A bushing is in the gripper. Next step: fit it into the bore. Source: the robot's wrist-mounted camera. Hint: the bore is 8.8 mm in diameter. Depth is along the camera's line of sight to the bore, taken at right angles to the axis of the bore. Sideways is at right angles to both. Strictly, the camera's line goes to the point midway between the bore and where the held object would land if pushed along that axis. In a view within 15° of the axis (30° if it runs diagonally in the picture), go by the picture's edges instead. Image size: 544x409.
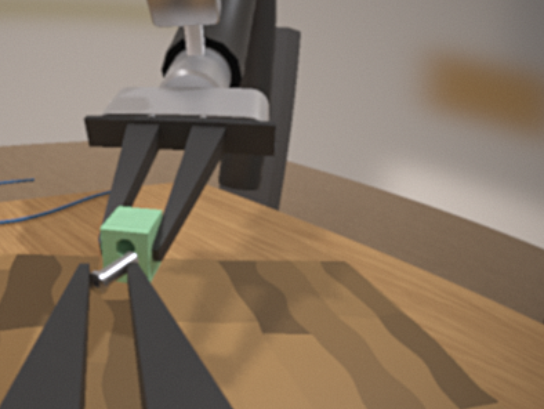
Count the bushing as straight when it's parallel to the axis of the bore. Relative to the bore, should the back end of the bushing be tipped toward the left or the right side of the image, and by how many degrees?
Toward the right side, 17.1 degrees
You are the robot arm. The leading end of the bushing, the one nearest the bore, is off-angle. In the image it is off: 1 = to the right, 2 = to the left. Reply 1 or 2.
1
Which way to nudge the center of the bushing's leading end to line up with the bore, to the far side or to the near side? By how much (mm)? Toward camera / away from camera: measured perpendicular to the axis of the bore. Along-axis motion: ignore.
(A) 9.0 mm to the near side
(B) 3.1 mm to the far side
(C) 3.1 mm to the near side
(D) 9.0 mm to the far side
B
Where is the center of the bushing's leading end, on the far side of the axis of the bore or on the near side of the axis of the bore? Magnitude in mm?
near side, 3.1 mm
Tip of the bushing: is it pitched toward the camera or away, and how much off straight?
Toward, 12.9°
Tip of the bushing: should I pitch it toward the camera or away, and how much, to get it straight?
Away, 12.9°
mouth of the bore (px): (125, 248)
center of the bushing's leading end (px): (132, 259)
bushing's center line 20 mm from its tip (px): (99, 281)
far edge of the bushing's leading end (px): (129, 264)
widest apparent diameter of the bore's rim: 20 px
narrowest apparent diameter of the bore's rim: 17 px
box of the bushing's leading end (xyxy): [125, 252, 138, 267]
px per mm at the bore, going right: 2.3
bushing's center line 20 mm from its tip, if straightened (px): (116, 284)
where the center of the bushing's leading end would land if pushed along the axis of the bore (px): (138, 249)
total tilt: 21.3 deg
